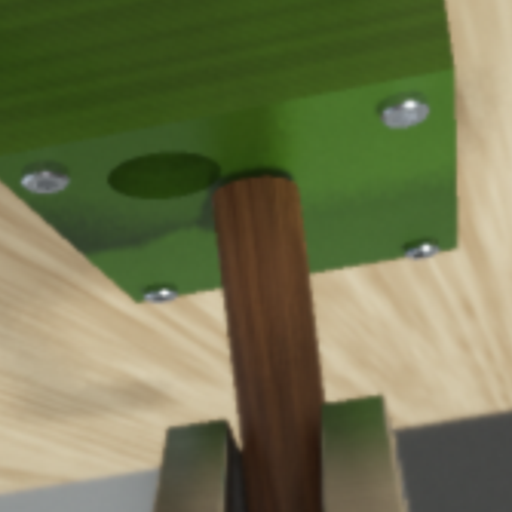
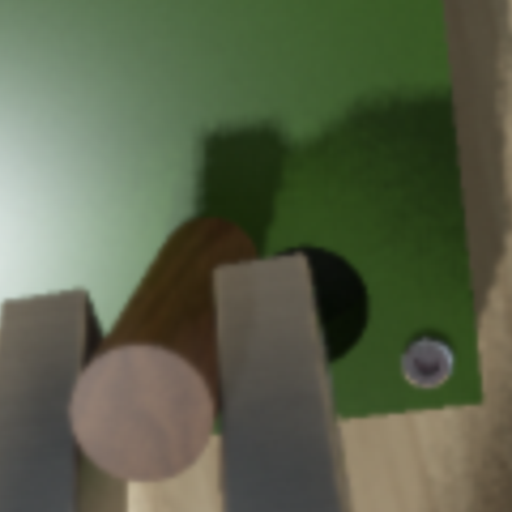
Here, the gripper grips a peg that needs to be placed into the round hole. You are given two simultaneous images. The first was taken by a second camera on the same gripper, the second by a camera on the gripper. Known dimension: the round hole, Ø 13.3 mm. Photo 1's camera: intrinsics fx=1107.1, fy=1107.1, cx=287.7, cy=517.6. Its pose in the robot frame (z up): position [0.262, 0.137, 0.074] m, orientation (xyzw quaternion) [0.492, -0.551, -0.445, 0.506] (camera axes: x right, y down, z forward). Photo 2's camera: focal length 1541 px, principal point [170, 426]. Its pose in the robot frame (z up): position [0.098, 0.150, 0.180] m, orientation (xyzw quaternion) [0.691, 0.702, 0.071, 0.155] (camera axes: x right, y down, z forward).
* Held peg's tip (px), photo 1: [255, 195]
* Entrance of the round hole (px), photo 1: [164, 176]
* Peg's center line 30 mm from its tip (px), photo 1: [285, 439]
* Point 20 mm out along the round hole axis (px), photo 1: [183, 344]
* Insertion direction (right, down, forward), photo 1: [-0.12, -0.99, 0.09]
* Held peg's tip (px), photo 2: [208, 267]
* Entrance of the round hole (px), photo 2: [306, 307]
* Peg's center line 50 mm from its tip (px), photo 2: [142, 412]
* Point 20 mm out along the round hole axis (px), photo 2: [298, 359]
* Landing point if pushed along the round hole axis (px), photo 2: [209, 263]
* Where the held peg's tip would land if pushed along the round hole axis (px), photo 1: [253, 181]
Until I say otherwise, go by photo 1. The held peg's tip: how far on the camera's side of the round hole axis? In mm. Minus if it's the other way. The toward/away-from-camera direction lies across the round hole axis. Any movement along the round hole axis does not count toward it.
-4.3
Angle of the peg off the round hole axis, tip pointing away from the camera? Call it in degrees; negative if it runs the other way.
0
